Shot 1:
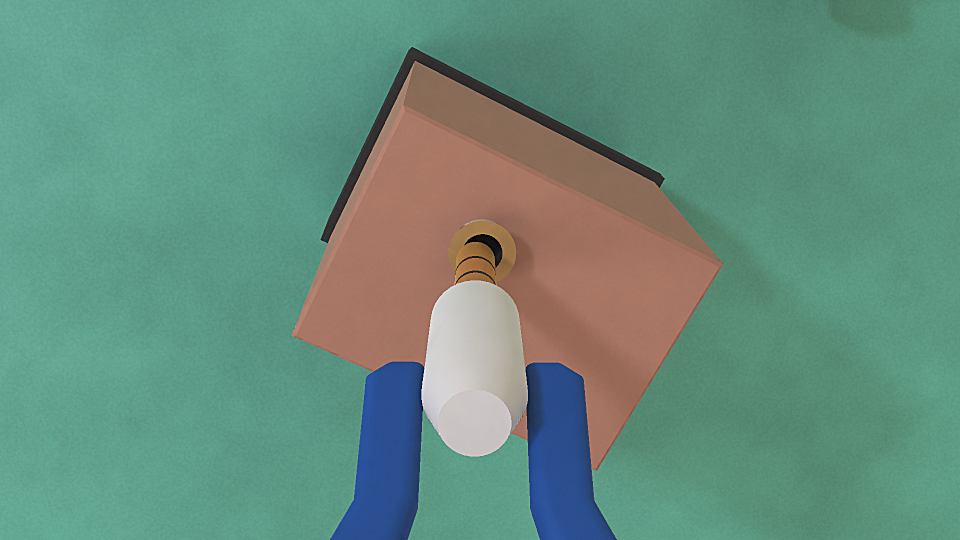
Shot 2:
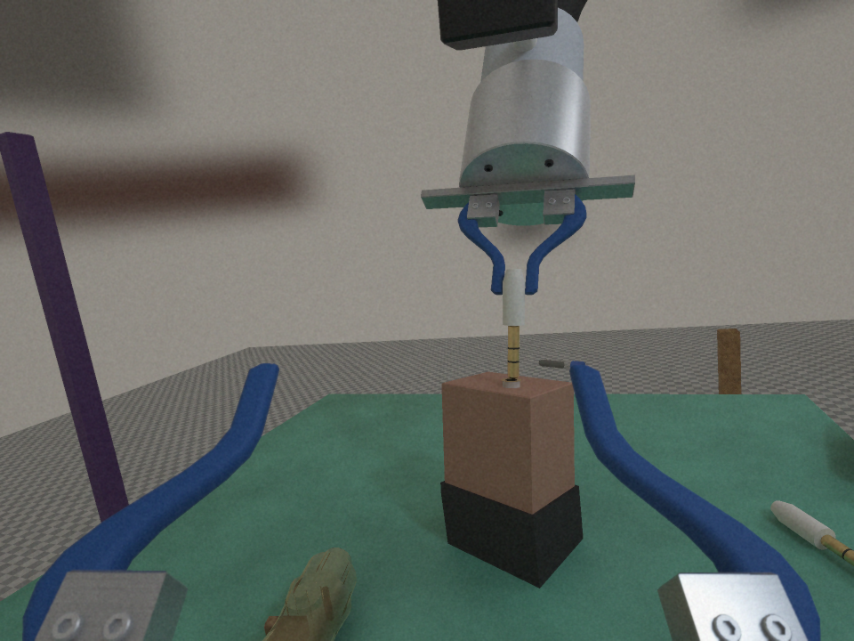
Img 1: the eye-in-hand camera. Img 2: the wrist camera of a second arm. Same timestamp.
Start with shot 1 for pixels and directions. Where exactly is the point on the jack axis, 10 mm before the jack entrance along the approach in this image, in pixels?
(484, 272)
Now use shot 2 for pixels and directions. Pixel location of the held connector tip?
(513, 377)
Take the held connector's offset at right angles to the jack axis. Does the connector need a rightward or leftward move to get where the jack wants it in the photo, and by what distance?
Leftward, 1.2 mm
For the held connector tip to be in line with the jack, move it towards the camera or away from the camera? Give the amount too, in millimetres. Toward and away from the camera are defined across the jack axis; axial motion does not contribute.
Towards, 0.4 mm
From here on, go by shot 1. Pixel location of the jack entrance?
(482, 253)
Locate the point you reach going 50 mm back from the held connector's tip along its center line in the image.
(474, 382)
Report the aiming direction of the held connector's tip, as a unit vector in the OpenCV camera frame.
[0.00, -0.30, 0.95]
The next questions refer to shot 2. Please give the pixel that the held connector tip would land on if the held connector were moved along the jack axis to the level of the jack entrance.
(513, 379)
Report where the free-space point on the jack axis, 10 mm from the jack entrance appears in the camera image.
(510, 362)
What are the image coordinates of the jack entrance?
(511, 380)
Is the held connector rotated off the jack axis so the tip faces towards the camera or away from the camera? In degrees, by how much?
Away, 1°
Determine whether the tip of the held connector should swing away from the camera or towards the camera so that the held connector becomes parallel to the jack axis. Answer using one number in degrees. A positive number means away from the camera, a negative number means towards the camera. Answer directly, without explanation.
-1
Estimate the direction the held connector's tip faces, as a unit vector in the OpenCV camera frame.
[0.01, 0.99, 0.10]
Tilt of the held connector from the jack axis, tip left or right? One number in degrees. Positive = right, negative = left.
-1
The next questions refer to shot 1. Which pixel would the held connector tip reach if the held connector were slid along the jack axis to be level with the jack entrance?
(475, 256)
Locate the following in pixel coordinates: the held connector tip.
(475, 258)
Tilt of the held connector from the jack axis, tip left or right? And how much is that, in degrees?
Right, 1°
